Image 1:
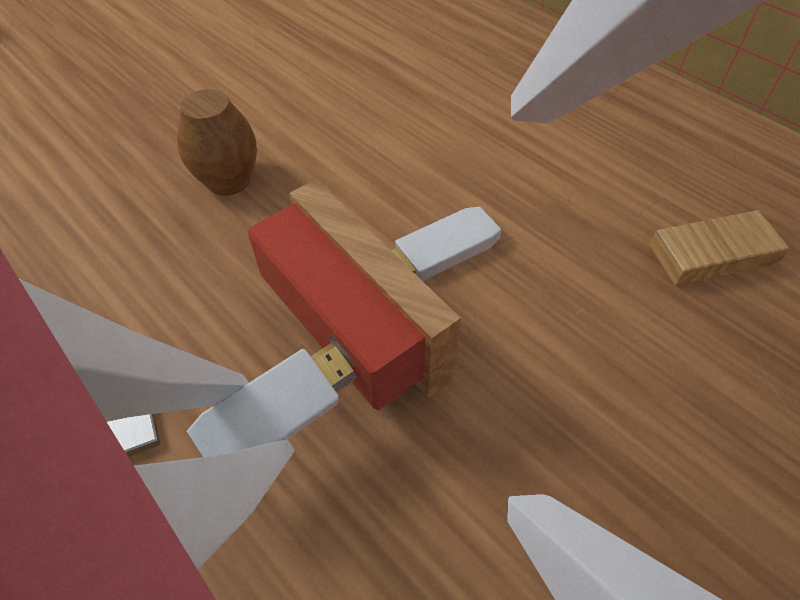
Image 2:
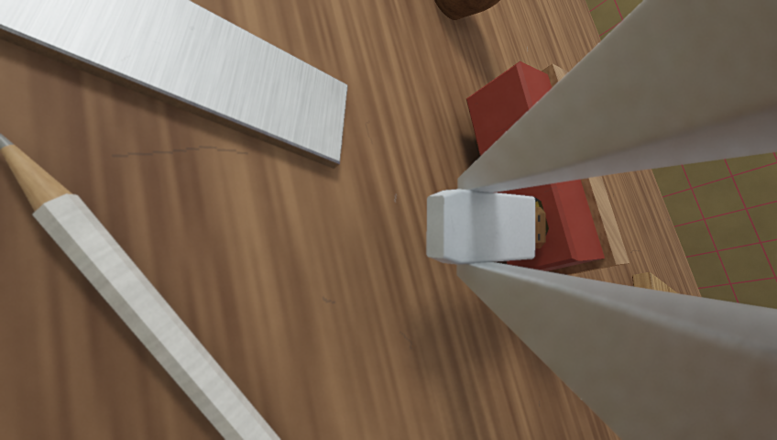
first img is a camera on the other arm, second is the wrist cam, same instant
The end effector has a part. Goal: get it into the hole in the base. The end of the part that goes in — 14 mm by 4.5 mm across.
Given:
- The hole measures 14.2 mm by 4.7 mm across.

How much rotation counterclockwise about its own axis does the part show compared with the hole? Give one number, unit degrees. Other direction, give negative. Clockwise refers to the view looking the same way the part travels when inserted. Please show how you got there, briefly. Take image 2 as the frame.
Across its tip, its midline runs from (539, 248) to (539, 207)
Matched to the hole, that would run from (545, 247) to (534, 208)
So it's rolled about 17° clockwise
Answer: -17
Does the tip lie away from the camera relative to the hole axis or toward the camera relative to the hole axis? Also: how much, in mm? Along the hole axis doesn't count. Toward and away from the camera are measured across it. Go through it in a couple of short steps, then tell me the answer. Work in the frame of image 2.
Image 2: tip at (539, 227), hole at (538, 216)
Image 1: tip at (344, 360), hole at (340, 349)
Let g be the gap along the axis, d the offset away from image 2's camera, and s the offset downward in image 2
s ≈ 3.7 mm
In image 2 it looks -0.4 mm out along the axis: 0.5 g + 0.86 d - 0.02 s = -0.4
In image 1 it looks 0.8 mm out along the axis: 0.97 g + 0.24 d - 0.04 s = 0.8
Solving: g = 1.3 mm, d = -1.1 mm
Answer: Toward, 1.1 mm
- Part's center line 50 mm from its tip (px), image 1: (204, 453)
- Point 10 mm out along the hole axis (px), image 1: (315, 366)
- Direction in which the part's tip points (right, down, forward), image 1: [0.78, -0.51, 0.36]
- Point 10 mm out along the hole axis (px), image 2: (522, 216)
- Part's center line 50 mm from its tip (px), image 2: (437, 226)
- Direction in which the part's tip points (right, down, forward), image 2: [0.78, 0.02, 0.63]
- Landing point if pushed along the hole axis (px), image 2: (541, 227)
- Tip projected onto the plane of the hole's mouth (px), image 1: (348, 357)
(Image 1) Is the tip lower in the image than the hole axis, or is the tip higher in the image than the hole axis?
Lower
